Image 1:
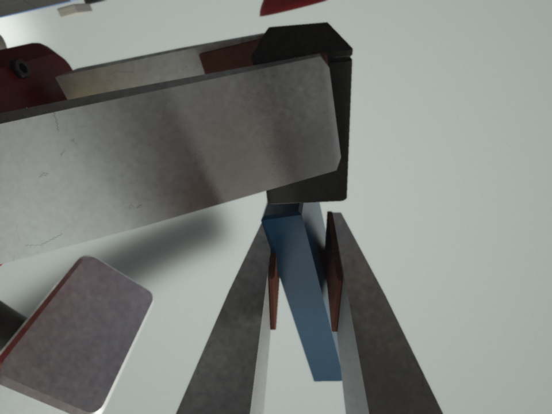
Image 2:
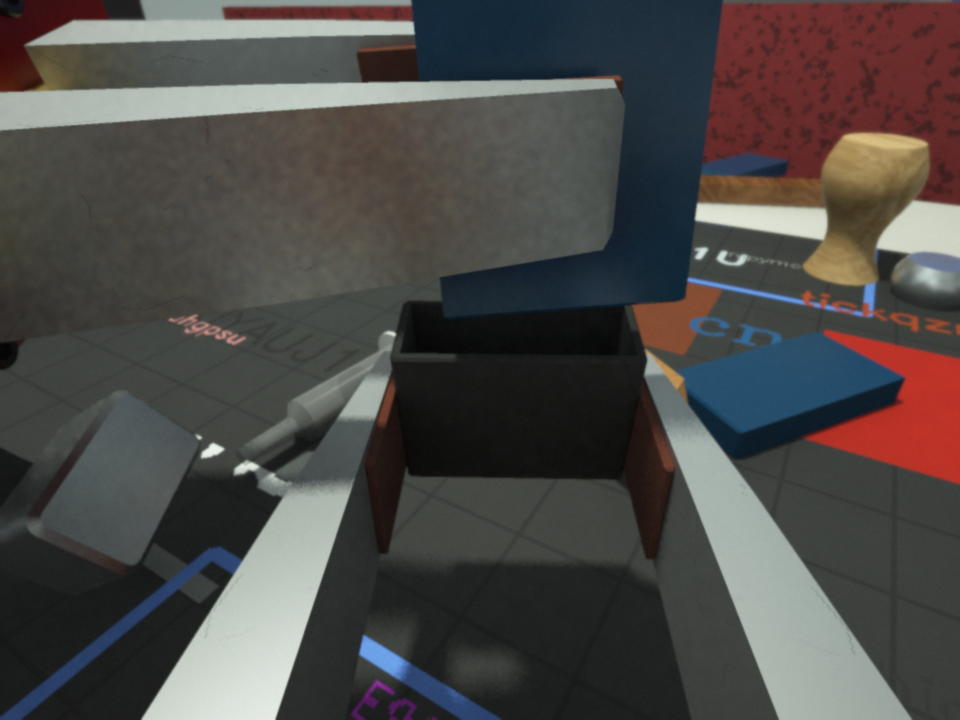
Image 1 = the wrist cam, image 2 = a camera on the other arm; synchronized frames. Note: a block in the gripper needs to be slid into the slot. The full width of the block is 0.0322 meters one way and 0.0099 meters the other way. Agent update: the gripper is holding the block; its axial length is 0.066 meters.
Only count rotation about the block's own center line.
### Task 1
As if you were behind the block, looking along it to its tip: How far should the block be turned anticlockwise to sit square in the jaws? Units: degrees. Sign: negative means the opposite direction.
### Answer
-5
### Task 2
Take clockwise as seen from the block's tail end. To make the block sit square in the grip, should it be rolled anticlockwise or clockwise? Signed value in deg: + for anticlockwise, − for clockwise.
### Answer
-5
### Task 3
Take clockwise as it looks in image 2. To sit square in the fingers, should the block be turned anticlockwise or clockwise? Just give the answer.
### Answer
Clockwise
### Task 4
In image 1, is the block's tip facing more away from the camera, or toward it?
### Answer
Toward
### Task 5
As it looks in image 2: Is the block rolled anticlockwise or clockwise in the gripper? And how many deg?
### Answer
5° anticlockwise
